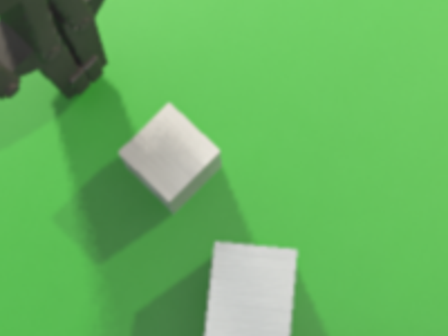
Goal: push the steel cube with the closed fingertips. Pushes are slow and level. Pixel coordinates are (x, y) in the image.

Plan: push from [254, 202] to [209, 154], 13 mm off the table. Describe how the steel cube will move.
It slides, and turns counterclockwise by about 20° (seen from above).
